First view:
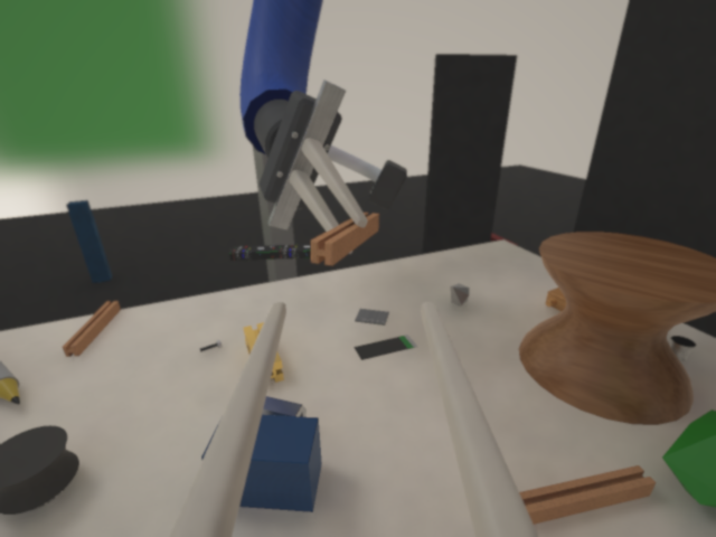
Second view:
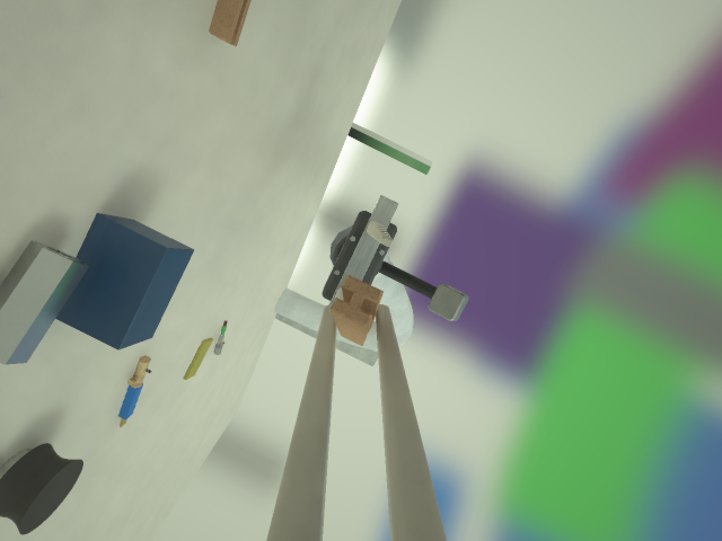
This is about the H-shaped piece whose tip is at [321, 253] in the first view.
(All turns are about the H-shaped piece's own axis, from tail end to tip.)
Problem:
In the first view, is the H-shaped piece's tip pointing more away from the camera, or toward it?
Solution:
Toward
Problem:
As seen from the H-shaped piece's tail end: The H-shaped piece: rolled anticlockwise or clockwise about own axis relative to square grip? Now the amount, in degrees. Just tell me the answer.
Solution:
Clockwise, 26 degrees
